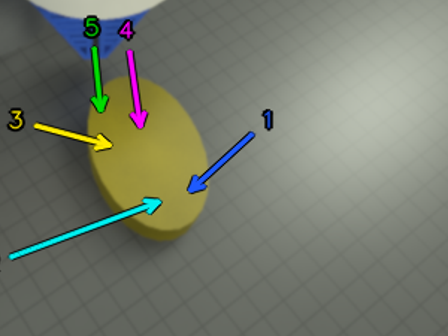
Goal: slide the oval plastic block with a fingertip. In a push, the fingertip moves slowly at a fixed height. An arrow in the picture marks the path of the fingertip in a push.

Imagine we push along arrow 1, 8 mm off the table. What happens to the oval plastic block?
It slides, and turns clockwise by about 25° (seen from above).
